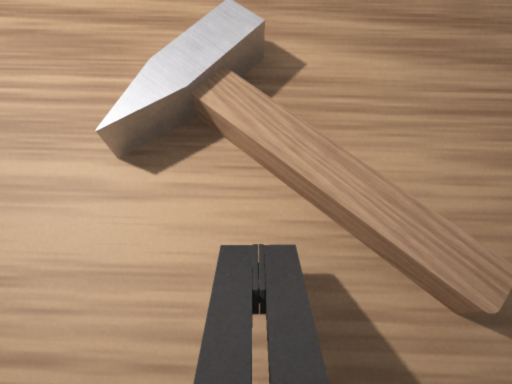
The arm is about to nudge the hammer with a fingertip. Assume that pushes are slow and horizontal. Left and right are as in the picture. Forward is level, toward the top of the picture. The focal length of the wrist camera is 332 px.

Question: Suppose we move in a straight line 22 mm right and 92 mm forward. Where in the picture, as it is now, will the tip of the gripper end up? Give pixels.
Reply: [298, 87]

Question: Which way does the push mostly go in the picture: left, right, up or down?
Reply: up

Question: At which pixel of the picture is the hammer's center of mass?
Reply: [207, 80]

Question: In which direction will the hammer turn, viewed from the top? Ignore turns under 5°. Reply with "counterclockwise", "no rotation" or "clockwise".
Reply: counterclockwise
